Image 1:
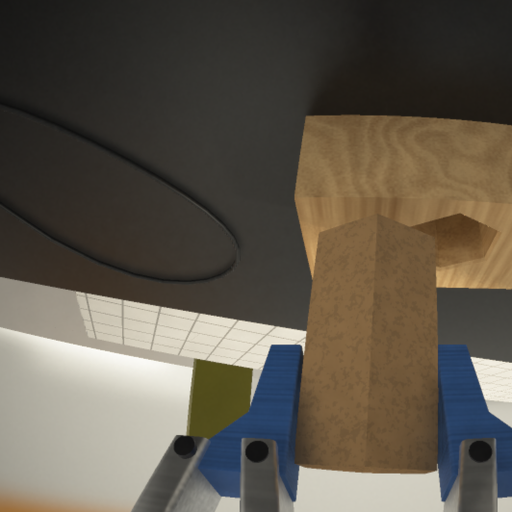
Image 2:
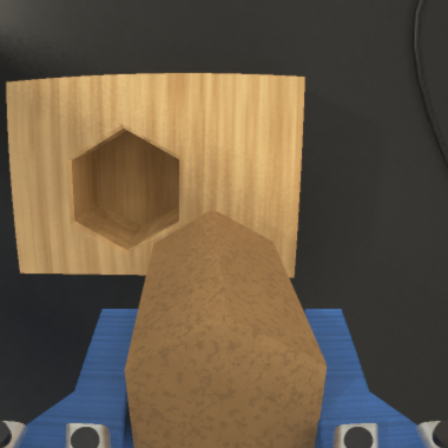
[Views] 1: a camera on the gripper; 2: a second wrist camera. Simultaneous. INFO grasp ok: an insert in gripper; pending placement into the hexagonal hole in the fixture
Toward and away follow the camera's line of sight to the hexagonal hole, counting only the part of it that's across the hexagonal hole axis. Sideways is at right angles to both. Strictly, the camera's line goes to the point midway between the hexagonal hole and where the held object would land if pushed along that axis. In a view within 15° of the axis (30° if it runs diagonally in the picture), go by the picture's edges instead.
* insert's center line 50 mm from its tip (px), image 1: (367, 436)
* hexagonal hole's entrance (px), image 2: (124, 191)
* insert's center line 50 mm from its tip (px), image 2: (223, 386)
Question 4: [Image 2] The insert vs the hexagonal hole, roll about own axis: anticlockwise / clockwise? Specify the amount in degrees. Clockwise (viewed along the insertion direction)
anticlockwise, 1°
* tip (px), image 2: (213, 274)
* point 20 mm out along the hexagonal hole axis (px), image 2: (109, 206)
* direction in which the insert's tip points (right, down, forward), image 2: [-0.05, -0.39, 0.92]
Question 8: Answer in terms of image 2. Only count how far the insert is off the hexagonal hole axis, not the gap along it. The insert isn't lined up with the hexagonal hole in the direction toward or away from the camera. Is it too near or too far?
Too far
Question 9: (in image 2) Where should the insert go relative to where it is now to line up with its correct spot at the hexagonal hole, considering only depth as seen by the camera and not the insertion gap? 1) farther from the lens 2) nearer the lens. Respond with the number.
2
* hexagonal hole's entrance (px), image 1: (448, 245)
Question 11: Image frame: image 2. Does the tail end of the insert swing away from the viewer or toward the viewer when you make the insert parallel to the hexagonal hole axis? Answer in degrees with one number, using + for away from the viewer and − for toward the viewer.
-1
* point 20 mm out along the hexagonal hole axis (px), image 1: (453, 298)
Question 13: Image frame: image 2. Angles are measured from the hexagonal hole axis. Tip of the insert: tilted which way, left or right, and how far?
3° to the left
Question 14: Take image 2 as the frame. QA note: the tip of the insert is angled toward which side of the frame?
Left
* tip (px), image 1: (376, 252)
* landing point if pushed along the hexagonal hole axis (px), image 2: (214, 256)
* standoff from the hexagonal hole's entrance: 14.8 mm
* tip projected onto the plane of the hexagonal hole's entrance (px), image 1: (375, 210)
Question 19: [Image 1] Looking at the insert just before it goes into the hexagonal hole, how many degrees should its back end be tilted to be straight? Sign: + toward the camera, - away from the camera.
-2°
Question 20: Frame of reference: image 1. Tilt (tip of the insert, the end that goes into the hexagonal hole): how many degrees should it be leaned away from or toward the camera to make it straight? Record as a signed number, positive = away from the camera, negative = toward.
-2°
